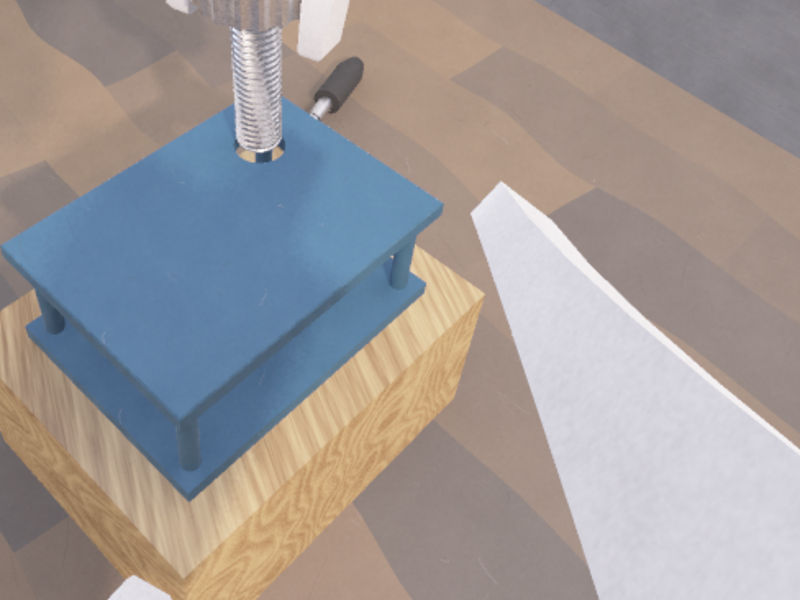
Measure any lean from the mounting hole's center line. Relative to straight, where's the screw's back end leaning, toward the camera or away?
It's leaning toward the camera.
